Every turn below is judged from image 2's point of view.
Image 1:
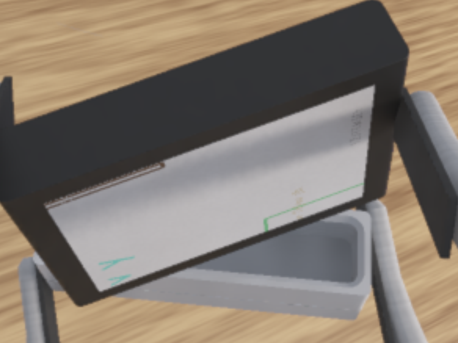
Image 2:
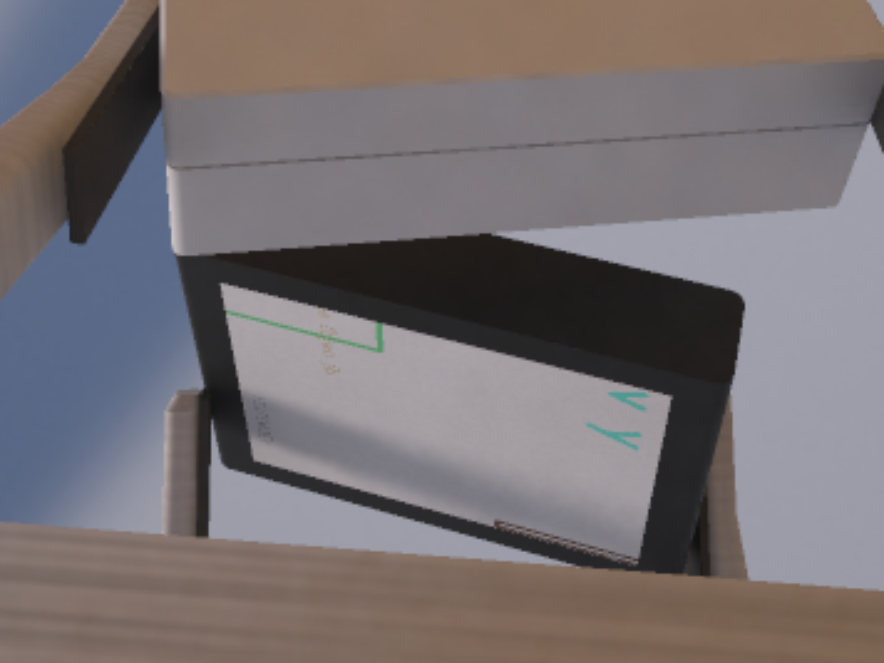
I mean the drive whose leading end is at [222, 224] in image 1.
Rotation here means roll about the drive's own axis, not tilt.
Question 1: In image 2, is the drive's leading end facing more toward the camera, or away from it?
Toward

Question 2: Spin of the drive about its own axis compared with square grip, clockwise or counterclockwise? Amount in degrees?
Clockwise, 21°

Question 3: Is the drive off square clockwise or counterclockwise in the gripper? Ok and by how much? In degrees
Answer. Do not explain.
Clockwise, 21°
